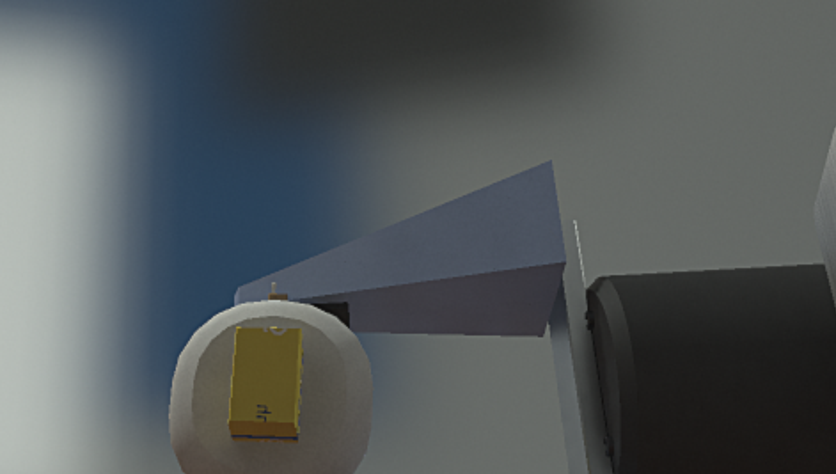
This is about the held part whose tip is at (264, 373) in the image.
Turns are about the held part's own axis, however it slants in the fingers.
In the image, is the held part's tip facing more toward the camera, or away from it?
toward
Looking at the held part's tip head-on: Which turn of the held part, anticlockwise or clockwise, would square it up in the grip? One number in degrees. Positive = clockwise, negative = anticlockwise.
-5
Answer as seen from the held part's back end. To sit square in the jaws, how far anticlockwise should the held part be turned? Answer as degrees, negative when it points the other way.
-5
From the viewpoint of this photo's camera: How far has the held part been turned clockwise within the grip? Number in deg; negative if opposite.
+5
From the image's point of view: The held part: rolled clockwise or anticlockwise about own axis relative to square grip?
clockwise
